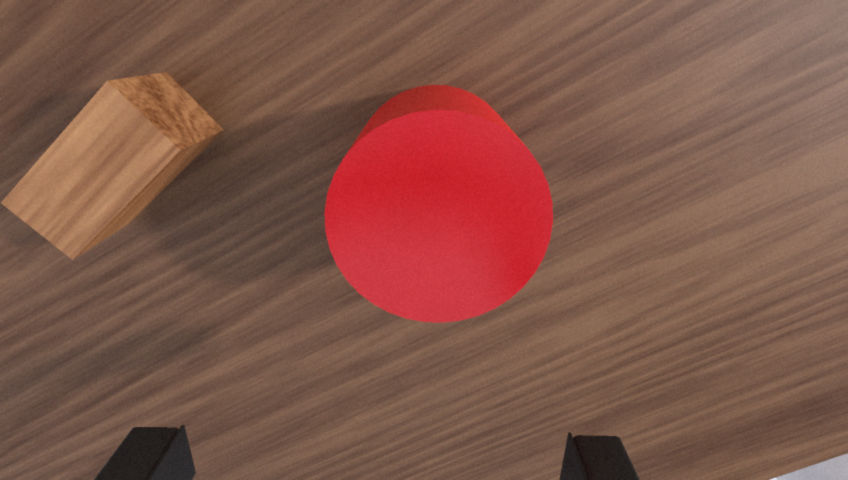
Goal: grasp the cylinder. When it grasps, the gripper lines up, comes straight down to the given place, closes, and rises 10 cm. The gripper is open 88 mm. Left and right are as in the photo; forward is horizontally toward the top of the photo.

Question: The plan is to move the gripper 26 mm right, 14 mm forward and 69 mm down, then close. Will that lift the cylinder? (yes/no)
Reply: no

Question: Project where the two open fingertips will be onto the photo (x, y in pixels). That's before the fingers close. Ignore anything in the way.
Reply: (344, 265) and (590, 270)
